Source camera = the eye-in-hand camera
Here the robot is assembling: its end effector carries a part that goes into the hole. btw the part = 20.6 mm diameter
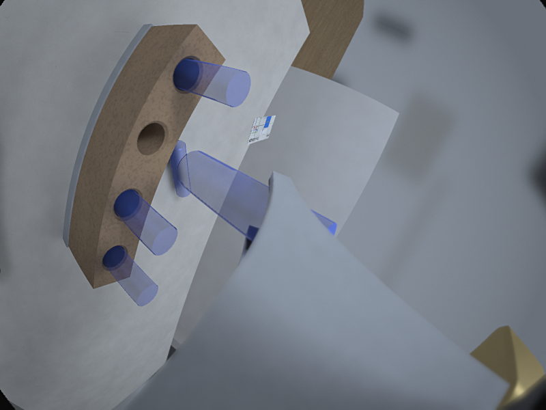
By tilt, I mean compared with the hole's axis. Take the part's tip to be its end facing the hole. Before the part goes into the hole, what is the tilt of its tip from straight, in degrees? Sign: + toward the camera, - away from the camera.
-17°
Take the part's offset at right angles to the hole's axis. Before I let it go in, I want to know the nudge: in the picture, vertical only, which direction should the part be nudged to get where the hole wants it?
Up
